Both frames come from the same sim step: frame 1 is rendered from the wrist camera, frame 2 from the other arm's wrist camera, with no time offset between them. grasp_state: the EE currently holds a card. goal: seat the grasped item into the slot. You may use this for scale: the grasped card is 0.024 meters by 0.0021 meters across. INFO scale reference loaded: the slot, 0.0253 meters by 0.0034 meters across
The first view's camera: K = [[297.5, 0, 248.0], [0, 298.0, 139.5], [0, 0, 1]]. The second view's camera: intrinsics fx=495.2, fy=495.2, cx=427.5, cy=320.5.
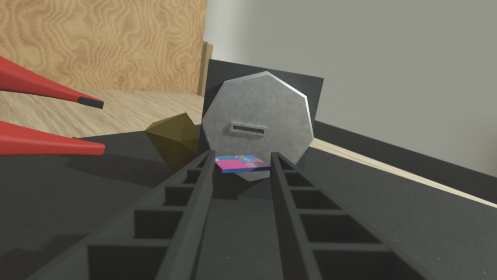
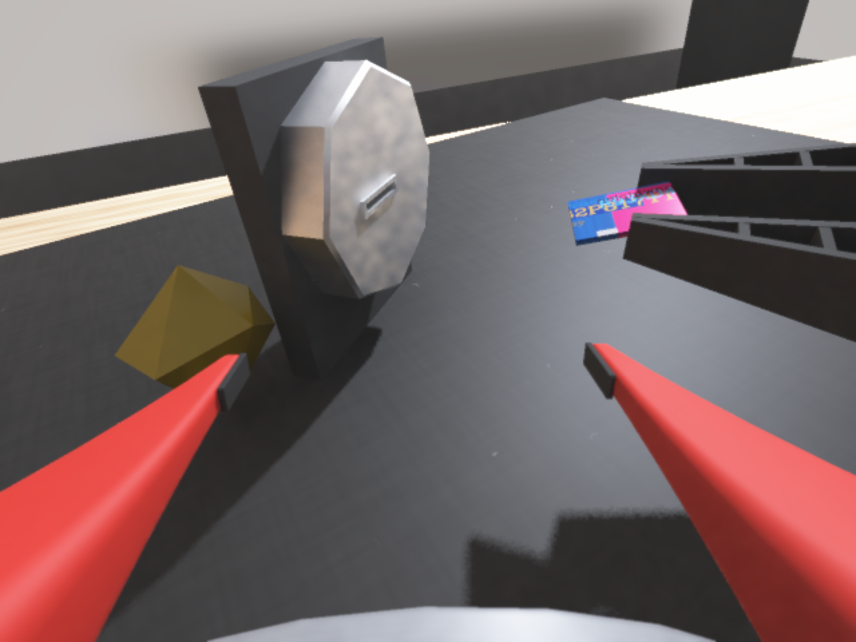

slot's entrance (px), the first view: [248, 129]
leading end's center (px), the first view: [231, 157]
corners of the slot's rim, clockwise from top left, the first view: [233, 125], [264, 129], [263, 133], [232, 129]
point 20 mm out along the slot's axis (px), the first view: [249, 135]
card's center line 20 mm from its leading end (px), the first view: [241, 164]
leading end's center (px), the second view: [571, 222]
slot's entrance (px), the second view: [381, 196]
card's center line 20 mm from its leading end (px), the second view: [637, 210]
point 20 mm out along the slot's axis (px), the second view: [428, 199]
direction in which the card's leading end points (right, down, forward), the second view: [-0.95, 0.14, 0.27]
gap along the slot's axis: 75 mm
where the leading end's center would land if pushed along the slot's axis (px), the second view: [368, 206]
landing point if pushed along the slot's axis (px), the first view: [235, 126]
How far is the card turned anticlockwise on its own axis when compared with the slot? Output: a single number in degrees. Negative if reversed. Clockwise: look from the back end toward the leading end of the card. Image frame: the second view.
7
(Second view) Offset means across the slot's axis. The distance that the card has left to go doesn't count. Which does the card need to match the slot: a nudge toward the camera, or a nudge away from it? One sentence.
It needs a nudge away from the camera.
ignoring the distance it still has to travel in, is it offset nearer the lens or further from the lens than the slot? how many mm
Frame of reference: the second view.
nearer the lens, 10 mm
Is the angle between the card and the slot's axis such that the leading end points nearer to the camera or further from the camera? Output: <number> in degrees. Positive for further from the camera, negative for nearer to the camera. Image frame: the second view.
-9
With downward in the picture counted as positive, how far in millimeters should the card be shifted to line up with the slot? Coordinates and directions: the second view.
-4 mm
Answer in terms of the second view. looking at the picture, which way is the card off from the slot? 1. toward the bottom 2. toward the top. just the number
1
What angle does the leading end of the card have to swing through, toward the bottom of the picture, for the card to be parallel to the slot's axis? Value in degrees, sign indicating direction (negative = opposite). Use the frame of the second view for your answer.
-16
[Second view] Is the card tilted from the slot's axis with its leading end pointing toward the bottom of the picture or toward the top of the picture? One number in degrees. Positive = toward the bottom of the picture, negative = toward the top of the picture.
16
